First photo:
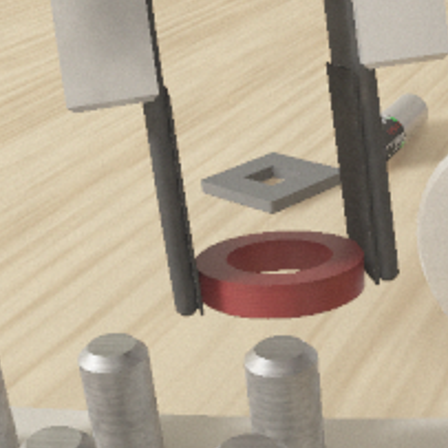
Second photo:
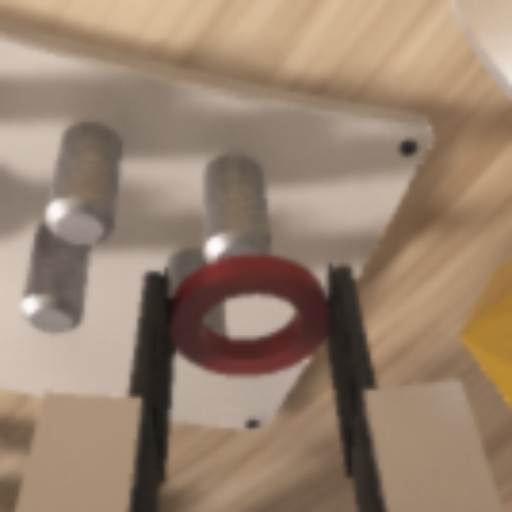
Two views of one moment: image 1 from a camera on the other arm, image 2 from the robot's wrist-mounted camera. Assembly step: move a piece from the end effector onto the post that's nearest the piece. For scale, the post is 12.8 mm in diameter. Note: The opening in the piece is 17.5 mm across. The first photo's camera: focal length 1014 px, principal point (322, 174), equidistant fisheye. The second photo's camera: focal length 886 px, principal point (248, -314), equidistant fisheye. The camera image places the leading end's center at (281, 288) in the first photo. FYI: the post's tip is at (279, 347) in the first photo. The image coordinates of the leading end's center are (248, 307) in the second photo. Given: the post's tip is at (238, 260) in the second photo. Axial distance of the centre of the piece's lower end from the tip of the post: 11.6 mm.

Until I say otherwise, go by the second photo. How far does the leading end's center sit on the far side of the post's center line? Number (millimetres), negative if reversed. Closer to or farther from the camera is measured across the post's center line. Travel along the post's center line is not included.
0.9
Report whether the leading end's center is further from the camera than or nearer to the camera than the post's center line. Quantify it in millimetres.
0.9 mm further
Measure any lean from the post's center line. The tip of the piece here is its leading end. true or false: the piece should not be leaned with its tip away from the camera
true
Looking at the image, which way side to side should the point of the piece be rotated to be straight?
Right
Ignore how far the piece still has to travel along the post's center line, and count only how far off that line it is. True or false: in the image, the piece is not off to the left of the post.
True
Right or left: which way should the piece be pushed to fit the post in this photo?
It should be pushed to the left.
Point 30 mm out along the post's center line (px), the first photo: (264, 183)
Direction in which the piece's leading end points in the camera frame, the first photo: [0.04, 0.97, 0.24]
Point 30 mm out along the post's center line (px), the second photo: (247, 383)
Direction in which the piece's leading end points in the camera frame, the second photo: [-0.09, -0.08, 0.99]
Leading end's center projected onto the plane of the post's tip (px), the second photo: (244, 263)
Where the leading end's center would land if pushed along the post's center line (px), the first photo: (286, 349)
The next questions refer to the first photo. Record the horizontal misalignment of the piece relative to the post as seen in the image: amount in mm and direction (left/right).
1.2 mm right
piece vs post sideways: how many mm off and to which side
1.2 mm, right
